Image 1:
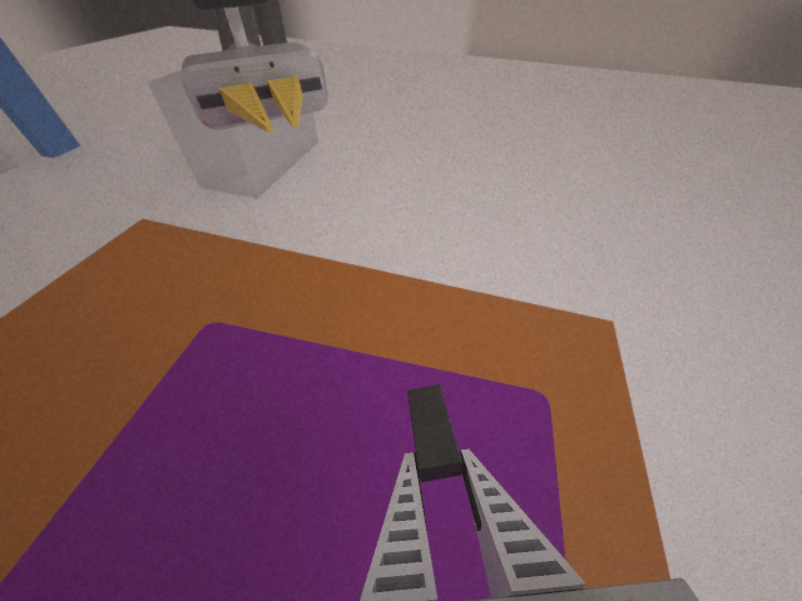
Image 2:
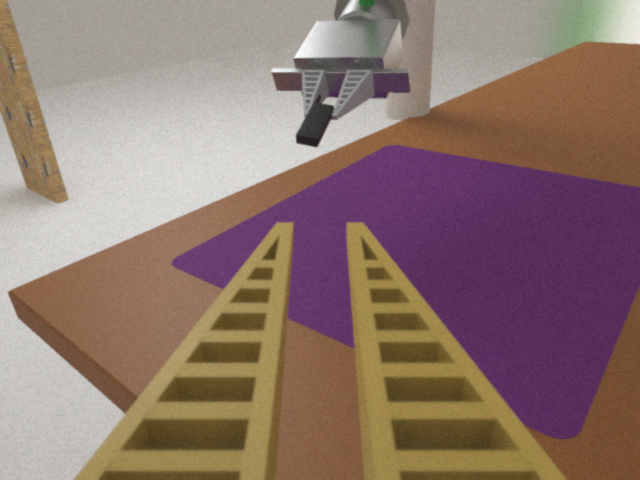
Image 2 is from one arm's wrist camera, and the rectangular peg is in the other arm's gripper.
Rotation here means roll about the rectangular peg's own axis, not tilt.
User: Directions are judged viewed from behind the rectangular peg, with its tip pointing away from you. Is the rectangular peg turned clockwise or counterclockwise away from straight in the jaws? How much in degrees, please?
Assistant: Counterclockwise, 10 degrees
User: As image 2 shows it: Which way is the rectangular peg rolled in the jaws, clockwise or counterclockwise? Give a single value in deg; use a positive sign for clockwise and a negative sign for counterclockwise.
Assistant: 10
